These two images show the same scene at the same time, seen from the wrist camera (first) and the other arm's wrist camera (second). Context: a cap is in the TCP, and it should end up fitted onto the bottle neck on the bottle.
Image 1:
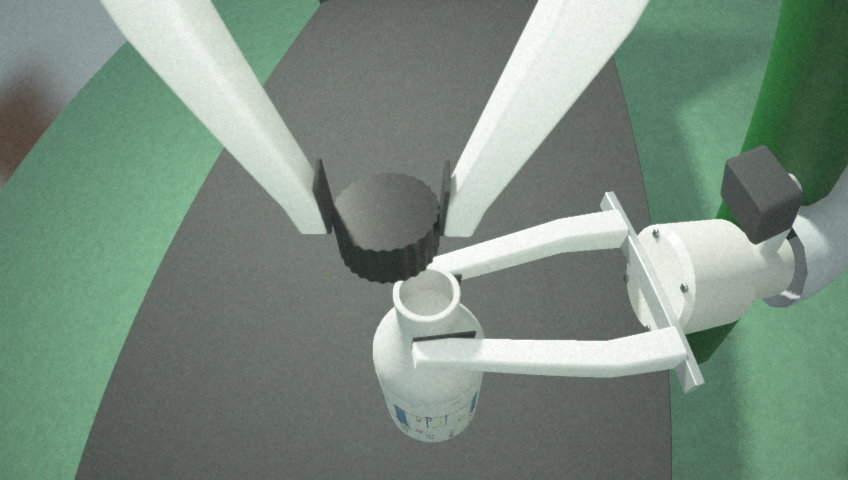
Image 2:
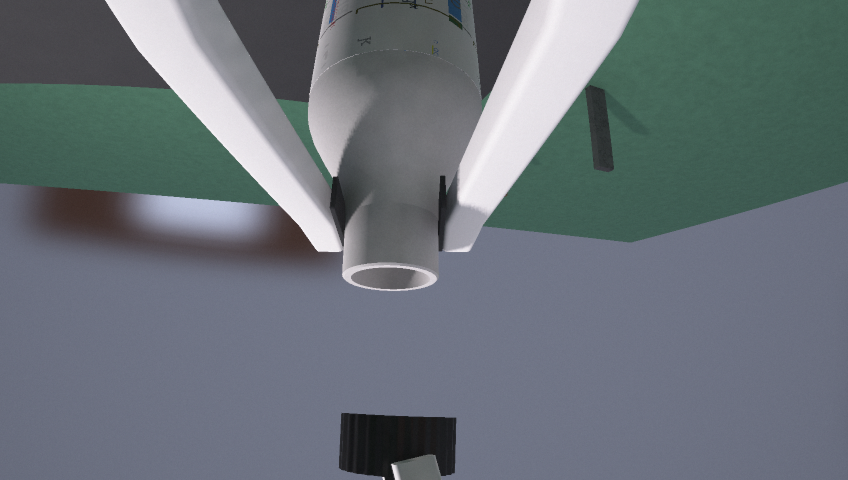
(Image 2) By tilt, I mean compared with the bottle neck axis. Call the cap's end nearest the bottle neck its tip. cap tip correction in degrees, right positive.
-1.8
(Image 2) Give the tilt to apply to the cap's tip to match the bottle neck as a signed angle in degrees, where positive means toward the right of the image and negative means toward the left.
-1.8°
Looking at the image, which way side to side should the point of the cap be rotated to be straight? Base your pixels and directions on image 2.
Left
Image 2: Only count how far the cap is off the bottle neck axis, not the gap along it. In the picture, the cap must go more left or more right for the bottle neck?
More left
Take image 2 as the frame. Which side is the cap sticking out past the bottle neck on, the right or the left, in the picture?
right
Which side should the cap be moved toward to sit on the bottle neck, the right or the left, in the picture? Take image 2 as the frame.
left
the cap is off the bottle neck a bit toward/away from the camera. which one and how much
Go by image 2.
away, 12.0 mm
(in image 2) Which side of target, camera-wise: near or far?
Far.
